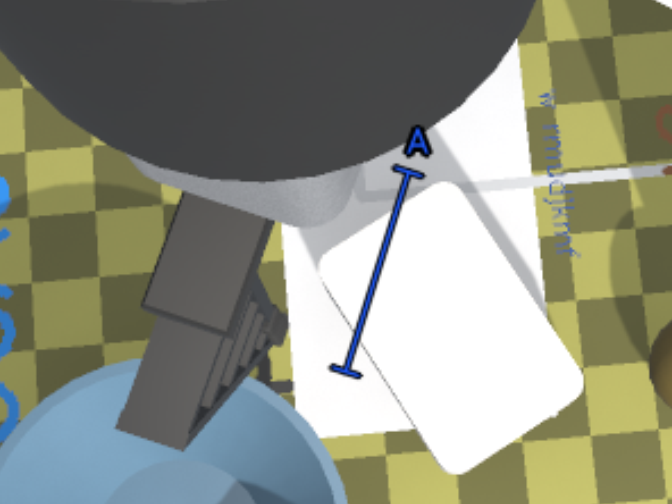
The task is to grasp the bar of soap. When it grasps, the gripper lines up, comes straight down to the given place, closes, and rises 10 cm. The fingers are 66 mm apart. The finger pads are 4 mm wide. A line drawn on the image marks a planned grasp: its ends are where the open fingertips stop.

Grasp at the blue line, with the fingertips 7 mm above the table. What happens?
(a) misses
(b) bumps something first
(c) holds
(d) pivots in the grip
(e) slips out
e
